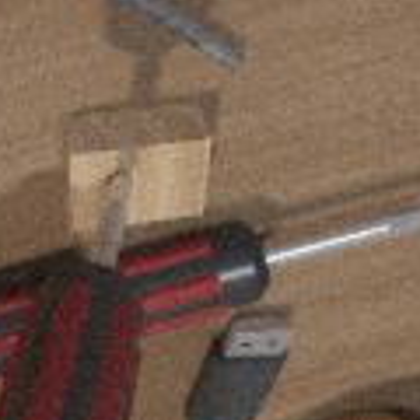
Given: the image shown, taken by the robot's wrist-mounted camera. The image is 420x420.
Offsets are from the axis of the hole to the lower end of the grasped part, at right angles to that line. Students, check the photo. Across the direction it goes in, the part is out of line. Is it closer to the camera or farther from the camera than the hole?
Closer
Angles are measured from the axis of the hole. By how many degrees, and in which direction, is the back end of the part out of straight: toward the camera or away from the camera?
23°, toward the camera
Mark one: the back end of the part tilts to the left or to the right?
left
